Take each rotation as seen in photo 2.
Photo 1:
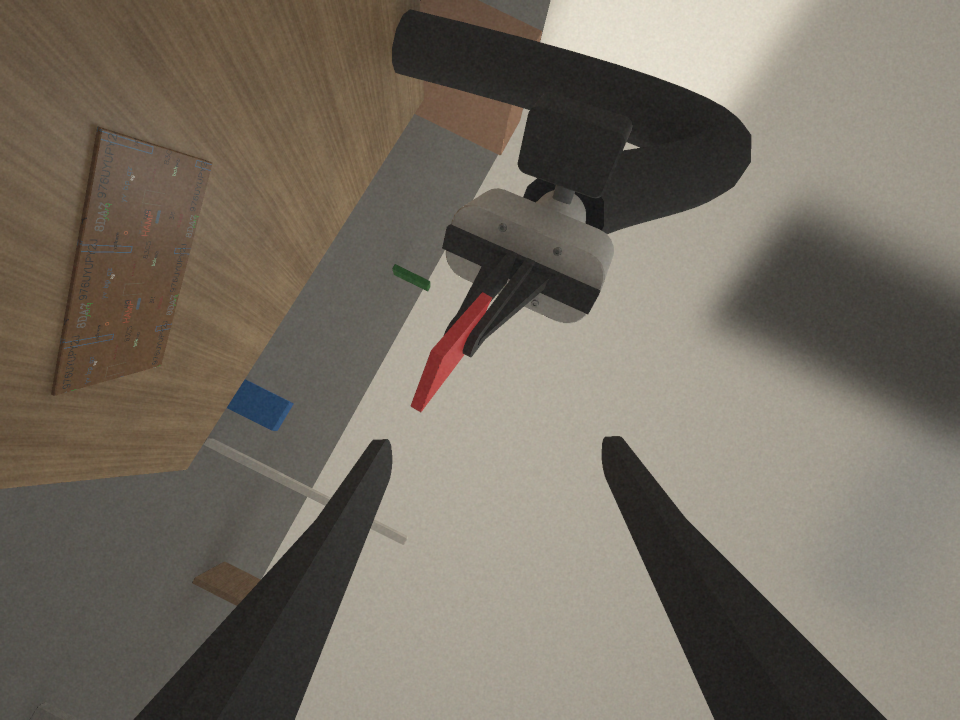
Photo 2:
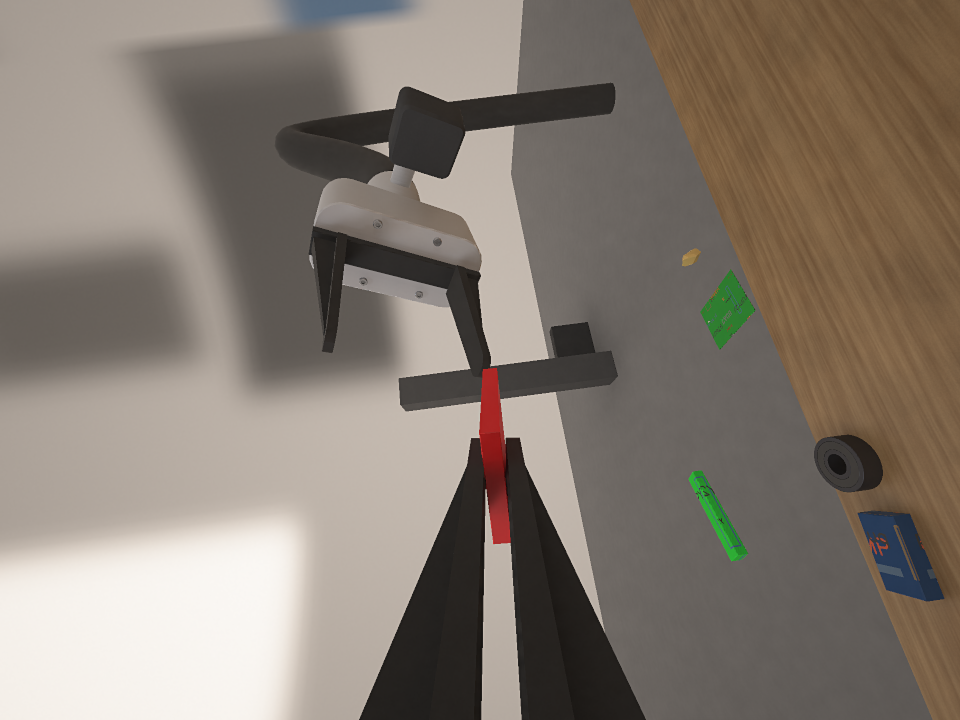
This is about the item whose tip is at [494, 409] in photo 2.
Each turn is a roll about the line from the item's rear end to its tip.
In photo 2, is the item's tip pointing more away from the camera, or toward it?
Away
